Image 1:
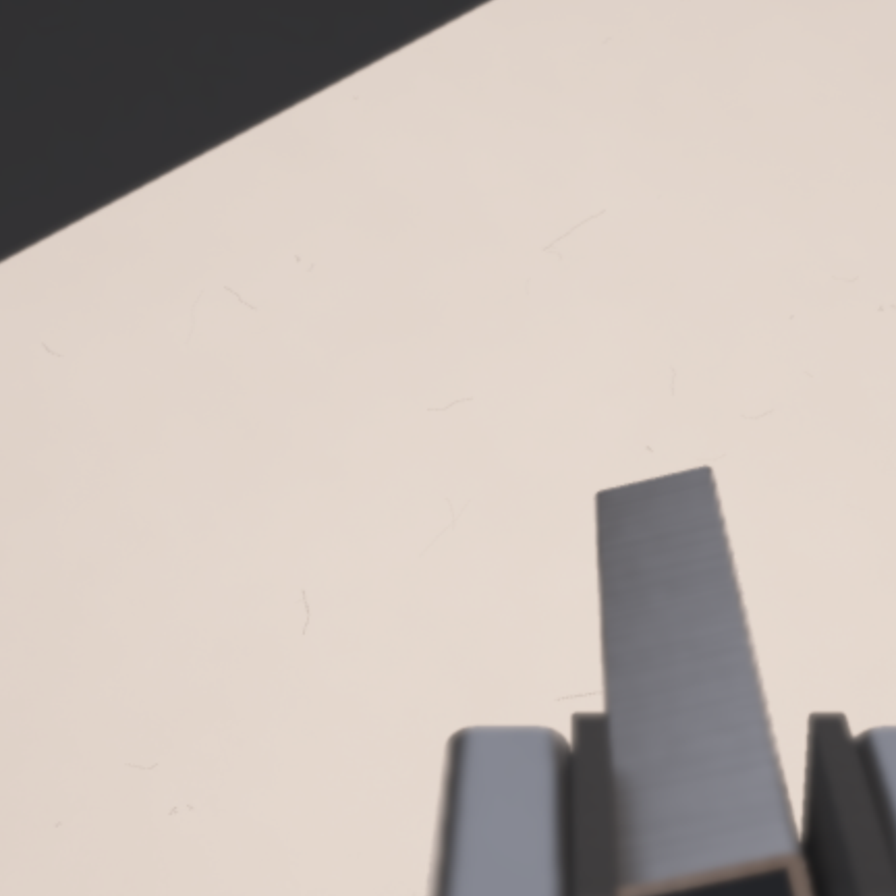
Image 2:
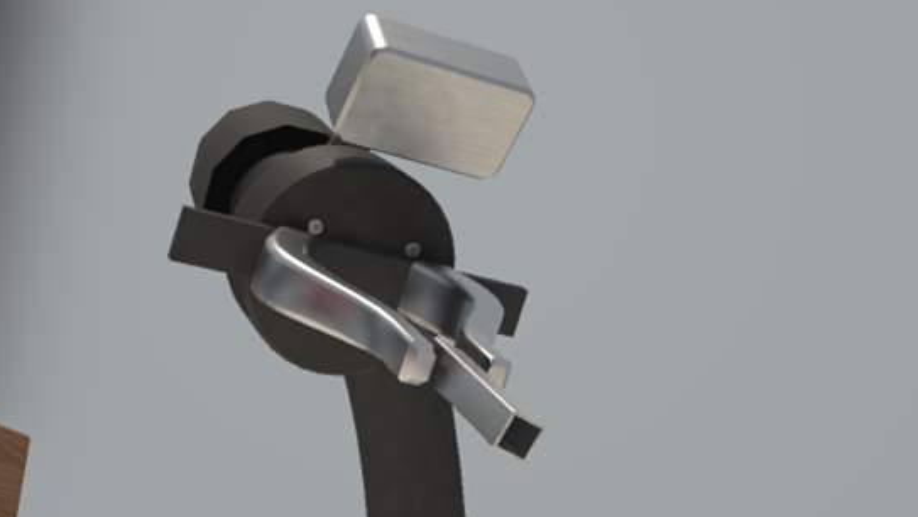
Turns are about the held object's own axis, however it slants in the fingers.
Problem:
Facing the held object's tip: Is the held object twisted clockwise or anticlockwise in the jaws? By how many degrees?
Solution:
clockwise, 14°
